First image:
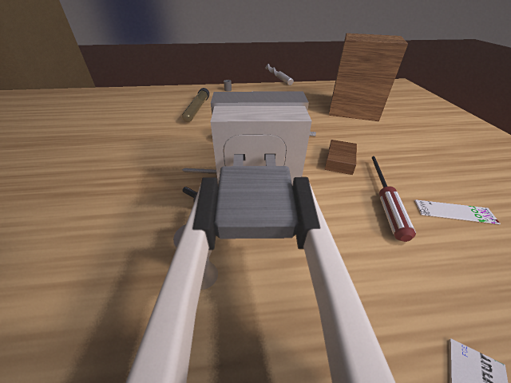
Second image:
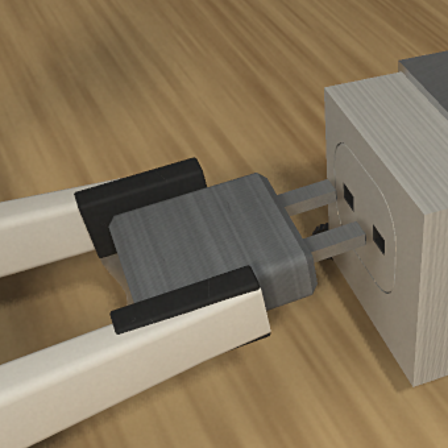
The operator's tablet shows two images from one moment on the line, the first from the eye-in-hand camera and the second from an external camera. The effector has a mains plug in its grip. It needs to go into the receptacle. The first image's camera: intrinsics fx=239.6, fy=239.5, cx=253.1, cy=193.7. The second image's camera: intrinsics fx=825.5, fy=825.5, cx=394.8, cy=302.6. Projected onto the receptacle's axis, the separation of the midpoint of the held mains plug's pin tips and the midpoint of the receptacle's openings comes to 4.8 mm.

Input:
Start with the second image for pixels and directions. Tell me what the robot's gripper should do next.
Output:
Tilt the mains plug's rear end 3° up in the image and 4° toward the camera, pivoting on its leading end. Move the mains plug 3.3 mm down in the image and 2.1 mm away from the camera. Then push it straight in.
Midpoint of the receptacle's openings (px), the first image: (254, 157)
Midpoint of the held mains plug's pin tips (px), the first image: (254, 156)
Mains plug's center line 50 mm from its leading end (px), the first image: (255, 211)
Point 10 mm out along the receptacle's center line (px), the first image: (255, 165)
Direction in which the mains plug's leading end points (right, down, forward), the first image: [-0.01, -0.73, 0.68]
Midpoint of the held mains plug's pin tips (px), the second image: (347, 210)
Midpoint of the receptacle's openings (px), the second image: (363, 218)
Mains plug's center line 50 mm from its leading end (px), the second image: (179, 265)
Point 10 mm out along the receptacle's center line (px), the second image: (331, 226)
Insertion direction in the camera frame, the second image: [0.91, -0.27, 0.32]
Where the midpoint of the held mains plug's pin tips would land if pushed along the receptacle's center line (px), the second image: (362, 206)
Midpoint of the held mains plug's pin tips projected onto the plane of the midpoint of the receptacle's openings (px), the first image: (254, 152)
